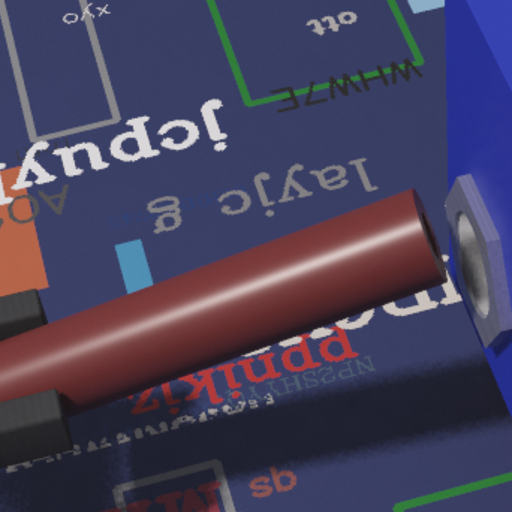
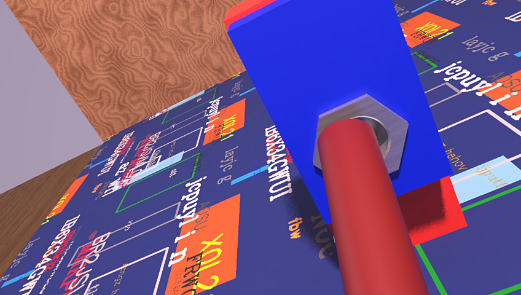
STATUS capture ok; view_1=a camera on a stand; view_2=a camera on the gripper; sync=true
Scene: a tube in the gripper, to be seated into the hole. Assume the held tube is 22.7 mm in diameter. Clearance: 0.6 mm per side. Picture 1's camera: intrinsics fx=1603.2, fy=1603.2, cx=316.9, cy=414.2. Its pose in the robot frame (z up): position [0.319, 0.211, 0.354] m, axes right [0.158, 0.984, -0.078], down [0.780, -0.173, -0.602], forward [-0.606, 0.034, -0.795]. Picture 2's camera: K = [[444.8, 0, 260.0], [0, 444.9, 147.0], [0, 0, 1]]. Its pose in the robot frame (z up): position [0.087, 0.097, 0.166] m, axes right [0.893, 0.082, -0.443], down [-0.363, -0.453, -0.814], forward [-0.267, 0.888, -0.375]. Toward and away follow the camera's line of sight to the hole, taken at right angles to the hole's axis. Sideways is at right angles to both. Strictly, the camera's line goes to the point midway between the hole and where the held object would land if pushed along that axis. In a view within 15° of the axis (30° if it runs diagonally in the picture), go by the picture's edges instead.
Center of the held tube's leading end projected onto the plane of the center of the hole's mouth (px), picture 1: (465, 226)

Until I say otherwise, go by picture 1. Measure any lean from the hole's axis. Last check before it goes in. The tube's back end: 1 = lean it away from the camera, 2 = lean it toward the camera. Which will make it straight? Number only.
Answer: 2

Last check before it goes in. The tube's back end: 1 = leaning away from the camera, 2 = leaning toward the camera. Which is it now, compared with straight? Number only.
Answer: 1

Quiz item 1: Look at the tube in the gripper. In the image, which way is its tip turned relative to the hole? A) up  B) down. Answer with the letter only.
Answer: A
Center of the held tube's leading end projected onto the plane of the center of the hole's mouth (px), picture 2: (342, 133)
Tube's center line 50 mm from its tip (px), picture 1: (228, 308)
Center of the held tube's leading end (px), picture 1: (430, 235)
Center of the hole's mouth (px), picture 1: (471, 264)

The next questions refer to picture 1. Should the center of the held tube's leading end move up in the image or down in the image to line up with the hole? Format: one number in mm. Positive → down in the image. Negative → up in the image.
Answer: 8.7

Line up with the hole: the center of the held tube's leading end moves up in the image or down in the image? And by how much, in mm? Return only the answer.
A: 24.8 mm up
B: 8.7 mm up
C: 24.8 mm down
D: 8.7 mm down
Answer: D
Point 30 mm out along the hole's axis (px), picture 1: (345, 295)

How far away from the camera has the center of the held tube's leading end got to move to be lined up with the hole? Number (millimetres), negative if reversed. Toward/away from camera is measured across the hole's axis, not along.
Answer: 3.0

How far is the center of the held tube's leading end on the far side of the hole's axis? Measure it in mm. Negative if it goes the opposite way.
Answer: -3.0
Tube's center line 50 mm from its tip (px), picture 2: (373, 248)
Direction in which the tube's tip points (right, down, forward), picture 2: [-0.03, -0.67, 0.74]
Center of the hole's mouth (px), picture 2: (360, 144)
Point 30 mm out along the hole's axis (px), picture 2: (377, 179)
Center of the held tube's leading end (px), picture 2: (346, 141)
